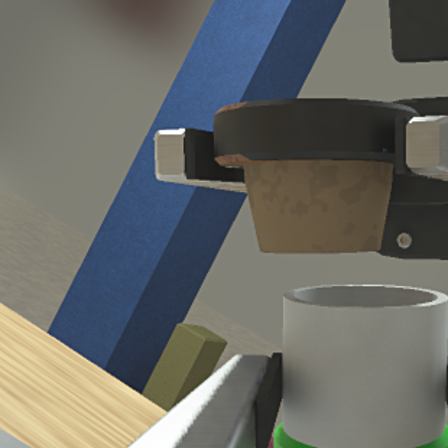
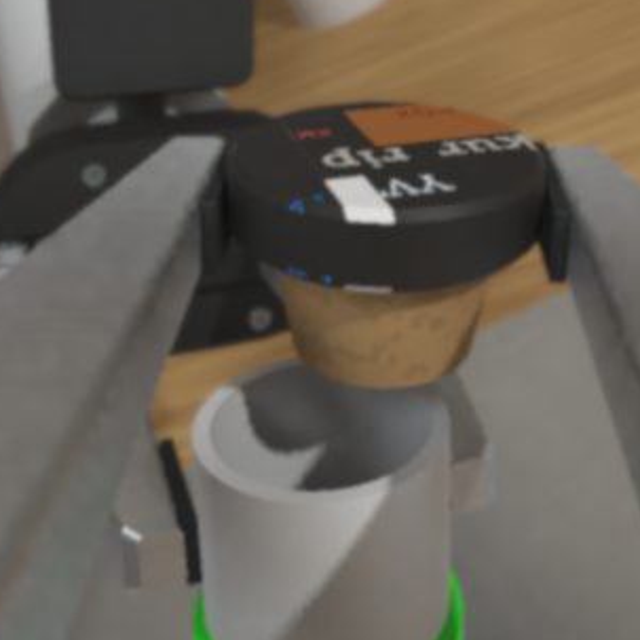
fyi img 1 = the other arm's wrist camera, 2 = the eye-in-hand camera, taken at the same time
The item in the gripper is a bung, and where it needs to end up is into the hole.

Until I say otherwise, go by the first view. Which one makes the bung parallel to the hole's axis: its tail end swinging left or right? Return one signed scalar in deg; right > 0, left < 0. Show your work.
Leading end at [320, 250]
20 mm back along its center line: [318, 136]
If it were straight, that would be at [321, 135]
The difference has a component of 3.3 px left
At about 5.75 px/mm, that's 3.3 / 5.75 = 0.6 mm
Its tail end leans asin(0.6 / 20) = 2° that way, so its leading end points right
=> +2
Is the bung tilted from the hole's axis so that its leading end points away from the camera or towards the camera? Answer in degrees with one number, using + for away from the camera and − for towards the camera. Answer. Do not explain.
-2
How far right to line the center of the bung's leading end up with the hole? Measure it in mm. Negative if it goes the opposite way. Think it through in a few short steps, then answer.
Leading end at [320, 250], hole at [366, 295]
Gap along the axis ≈ 8.2 mm
Pushed straight in, it lands at [319, 295]
Its miss has a component of 46.2 px left
Scale that way ≈ 5.56 px/mm
Offset = 46.2 / 5.56 = 8.3 mm
=> +8.3
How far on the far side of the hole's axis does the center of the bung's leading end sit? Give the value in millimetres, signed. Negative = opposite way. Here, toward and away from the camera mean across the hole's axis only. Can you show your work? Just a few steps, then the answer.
The first view: leading end at [320, 250], hole at [366, 295]
The second view: leading end at [382, 337], hole at [321, 420]
Let g be the gap along the axis, d the offset away from the first view's camera, and s the offset to the right in the first view
s ≈ -8.3 mm
In the first view it looks 7.8 mm out along the axis: 0.99 g + 0.14 d = 7.8
In the second view it looks 8.9 mm out along the axis: 0.84 g - 0.52 d - 0.16 s = 8.9
Solving: g = 8.1 mm, d = -1.5 mm
=> -1.5
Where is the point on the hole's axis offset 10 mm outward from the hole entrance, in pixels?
[367, 240]
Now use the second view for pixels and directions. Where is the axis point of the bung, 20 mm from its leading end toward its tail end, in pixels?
[385, 181]
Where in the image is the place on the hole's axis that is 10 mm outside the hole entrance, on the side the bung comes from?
[318, 343]
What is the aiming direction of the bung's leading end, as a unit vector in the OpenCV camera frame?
[-0.02, 0.96, 0.28]
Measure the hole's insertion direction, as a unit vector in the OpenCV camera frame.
[0.02, 0.97, 0.26]
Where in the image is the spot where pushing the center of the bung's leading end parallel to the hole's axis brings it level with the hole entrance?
[383, 398]
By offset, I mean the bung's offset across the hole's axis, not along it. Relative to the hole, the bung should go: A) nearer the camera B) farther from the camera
A
